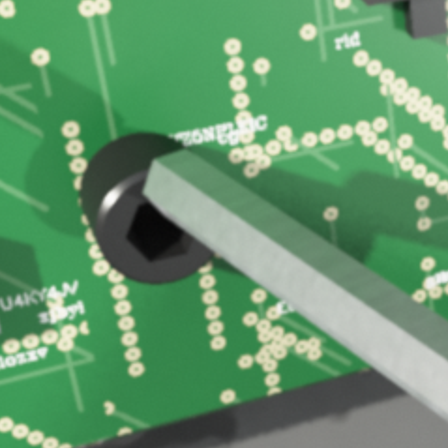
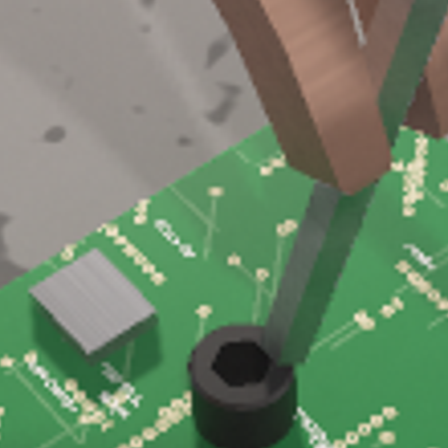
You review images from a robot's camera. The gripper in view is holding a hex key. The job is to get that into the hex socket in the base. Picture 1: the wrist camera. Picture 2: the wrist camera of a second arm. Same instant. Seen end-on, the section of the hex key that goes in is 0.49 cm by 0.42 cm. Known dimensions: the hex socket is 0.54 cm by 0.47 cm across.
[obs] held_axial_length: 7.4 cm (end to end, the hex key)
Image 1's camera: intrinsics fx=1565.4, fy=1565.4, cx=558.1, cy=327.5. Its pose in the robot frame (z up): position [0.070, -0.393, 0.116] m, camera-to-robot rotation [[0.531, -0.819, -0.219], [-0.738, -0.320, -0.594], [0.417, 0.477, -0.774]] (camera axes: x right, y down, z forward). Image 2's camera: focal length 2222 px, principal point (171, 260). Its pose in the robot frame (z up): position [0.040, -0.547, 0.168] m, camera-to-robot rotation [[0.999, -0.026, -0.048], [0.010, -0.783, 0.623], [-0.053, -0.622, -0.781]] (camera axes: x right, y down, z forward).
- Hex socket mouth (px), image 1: (163, 229)
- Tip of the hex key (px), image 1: (172, 180)
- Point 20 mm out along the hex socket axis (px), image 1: (235, 370)
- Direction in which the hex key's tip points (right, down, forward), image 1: [-0.64, -0.40, 0.65]
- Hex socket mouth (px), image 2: (241, 363)
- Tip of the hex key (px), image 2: (286, 343)
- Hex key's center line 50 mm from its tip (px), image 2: (404, 32)
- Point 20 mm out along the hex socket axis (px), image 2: (234, 212)
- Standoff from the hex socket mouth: 1 mm
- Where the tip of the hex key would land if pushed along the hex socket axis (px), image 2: (286, 348)
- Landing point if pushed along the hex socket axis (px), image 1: (170, 176)

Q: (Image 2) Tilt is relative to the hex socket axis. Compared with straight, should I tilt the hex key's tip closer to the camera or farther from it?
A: Closer to the camera.

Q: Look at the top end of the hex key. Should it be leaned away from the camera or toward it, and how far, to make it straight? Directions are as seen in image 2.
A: Away from the camera, 12.6 degrees

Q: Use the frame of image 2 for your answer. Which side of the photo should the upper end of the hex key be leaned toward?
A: The left.

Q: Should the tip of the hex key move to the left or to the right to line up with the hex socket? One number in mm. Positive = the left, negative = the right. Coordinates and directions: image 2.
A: 4

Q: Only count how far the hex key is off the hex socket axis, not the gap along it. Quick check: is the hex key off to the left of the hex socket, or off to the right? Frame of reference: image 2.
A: It's off to the right.

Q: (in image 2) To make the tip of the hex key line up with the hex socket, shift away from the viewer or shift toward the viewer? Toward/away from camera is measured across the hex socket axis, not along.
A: Toward

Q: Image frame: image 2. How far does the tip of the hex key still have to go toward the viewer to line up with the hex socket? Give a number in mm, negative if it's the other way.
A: 1

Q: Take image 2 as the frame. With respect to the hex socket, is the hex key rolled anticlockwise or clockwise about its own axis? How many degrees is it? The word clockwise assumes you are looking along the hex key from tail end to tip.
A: Clockwise, 0.2 degrees

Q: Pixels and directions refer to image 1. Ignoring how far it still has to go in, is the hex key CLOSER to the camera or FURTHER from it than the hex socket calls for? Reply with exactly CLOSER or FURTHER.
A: CLOSER

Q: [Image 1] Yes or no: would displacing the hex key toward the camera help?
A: No

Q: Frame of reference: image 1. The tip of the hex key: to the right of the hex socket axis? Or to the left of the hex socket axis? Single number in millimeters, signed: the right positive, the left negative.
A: 2

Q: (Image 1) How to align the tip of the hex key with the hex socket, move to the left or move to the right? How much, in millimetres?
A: Left, 2 mm
